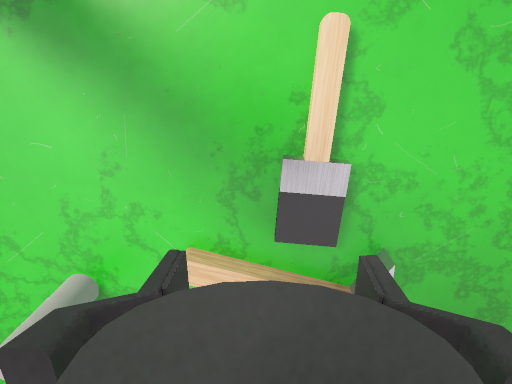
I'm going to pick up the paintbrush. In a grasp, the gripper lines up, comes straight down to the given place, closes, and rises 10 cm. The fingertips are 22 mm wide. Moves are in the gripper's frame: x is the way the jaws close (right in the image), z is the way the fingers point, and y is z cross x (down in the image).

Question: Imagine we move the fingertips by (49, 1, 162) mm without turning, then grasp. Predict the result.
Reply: A finger hits the paintbrush on the way in.

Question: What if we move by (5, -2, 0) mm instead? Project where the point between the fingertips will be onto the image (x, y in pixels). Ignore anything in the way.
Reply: (283, 274)
